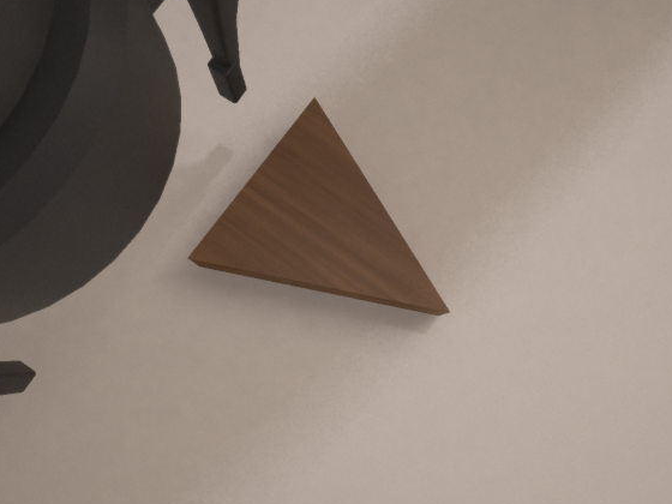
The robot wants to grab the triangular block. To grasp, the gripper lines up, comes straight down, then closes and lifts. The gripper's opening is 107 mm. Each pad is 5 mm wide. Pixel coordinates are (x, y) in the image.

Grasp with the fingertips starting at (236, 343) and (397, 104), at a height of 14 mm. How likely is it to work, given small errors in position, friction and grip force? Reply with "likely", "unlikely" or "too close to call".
likely
